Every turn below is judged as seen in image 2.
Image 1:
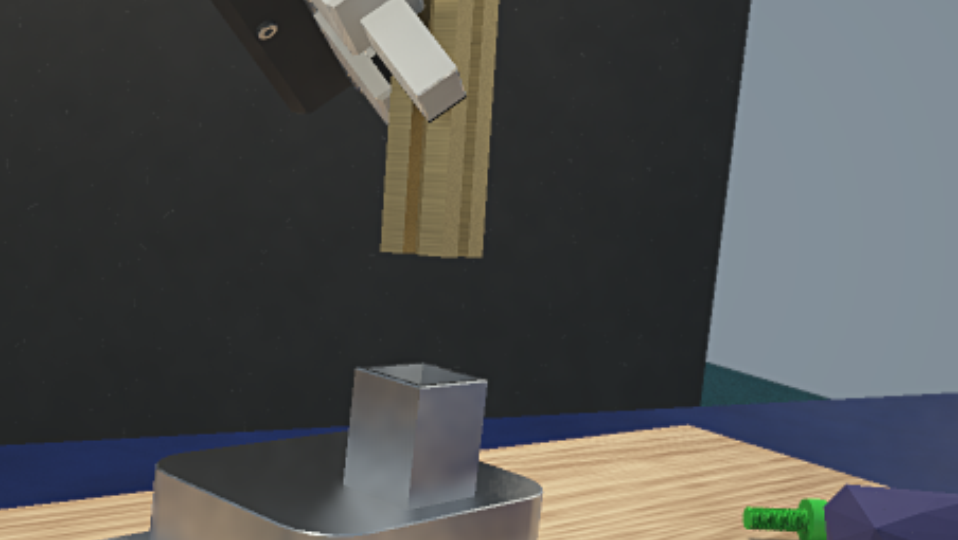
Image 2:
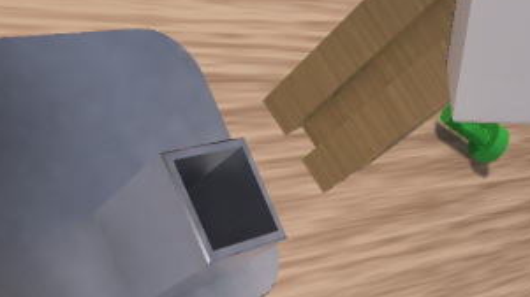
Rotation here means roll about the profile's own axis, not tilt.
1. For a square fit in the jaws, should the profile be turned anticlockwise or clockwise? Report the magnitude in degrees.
25° anticlockwise
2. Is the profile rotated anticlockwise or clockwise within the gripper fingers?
clockwise
